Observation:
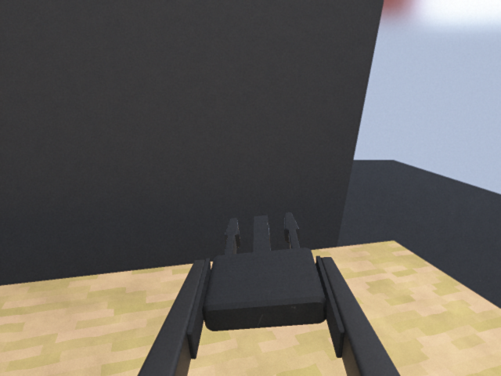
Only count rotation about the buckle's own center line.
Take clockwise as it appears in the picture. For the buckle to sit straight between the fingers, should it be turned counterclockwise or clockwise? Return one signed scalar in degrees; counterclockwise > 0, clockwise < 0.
-5
